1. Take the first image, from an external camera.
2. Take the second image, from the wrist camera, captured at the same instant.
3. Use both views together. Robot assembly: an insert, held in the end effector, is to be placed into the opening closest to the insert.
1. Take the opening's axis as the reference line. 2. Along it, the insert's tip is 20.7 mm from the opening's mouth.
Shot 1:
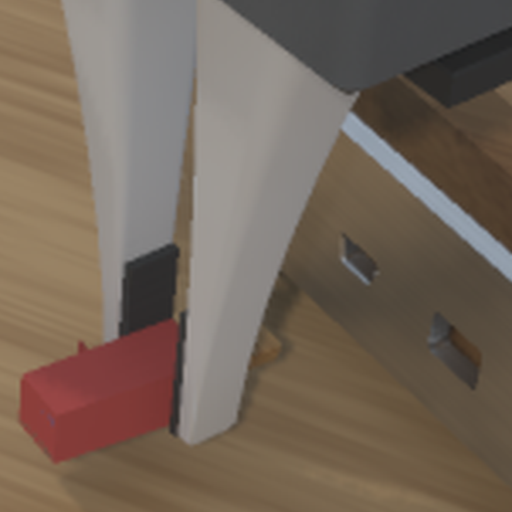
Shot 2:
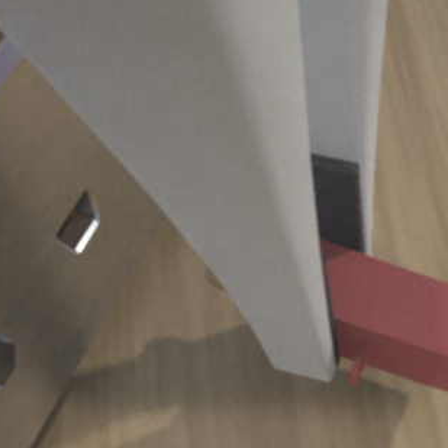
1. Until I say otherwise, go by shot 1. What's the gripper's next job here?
Tilt the insert's rear end 2 degrees down in the image and 2 degrees towards the camera, pivoting on its tip. Shift the insert 6 mm up in the image and 2 mm towards the camera. Then guide it straight in.
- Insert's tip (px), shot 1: (265,338)
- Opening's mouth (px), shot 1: (357,260)
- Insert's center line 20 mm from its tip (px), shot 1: (161,375)
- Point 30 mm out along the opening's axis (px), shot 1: (208,320)
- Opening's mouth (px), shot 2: (80,224)
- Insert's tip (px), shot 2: (219,262)
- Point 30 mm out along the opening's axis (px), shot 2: (256,273)
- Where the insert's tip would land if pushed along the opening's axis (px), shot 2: (107,230)
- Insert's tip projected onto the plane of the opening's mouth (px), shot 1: (366,297)

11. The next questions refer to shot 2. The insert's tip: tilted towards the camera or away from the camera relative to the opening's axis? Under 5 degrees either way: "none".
none

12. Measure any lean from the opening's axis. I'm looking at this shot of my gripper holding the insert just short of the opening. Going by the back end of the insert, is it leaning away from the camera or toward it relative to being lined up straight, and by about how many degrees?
Toward the camera, 2°
